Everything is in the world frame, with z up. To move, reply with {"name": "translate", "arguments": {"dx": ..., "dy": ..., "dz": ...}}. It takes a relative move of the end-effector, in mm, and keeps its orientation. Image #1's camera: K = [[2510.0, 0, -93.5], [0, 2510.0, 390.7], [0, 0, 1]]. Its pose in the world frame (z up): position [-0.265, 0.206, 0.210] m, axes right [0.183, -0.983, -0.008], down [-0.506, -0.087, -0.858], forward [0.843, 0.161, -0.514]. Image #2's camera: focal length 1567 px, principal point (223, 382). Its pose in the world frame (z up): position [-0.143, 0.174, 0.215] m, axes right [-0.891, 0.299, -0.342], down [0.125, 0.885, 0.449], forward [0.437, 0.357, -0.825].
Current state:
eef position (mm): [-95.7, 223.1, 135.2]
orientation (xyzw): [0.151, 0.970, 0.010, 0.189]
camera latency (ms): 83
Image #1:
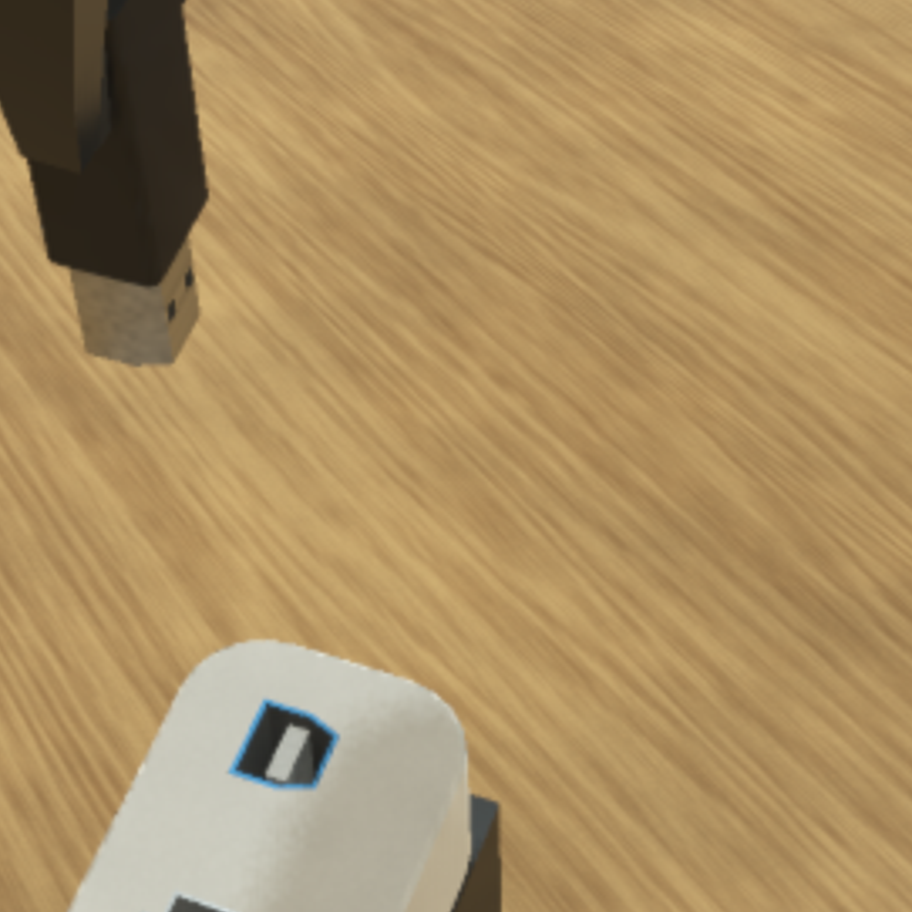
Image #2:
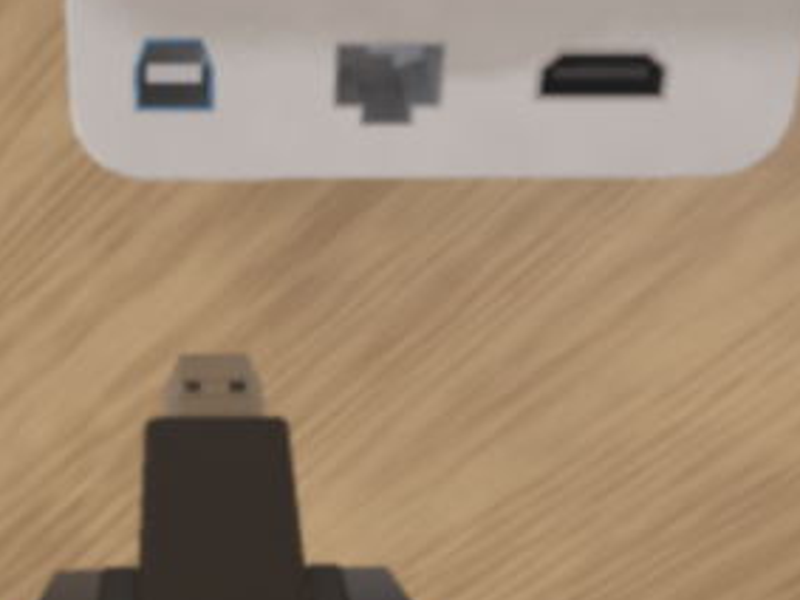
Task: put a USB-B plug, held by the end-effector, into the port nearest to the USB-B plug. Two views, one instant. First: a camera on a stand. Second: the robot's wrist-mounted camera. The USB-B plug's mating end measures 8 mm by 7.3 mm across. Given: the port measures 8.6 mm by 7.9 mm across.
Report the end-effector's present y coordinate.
223.1 mm
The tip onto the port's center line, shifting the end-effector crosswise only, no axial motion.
{"name": "translate", "arguments": {"dx": 1.4, "dy": -6.4, "dz": 1.3}}
